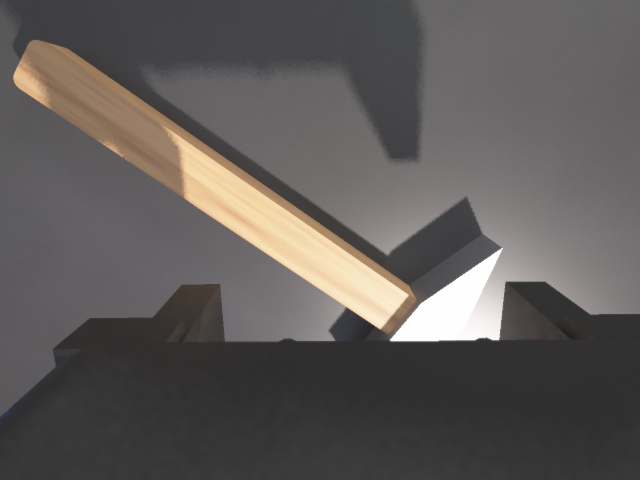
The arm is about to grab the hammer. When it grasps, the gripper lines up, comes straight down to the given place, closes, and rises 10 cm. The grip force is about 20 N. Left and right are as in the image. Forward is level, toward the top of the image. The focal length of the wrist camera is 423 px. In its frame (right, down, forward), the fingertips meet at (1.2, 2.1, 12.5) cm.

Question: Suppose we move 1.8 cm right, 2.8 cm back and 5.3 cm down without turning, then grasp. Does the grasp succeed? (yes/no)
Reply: yes
